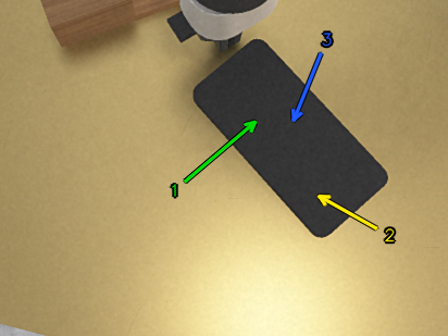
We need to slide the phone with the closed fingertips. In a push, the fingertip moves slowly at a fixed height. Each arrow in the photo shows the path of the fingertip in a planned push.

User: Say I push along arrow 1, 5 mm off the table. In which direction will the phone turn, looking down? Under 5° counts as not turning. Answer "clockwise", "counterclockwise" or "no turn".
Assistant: clockwise
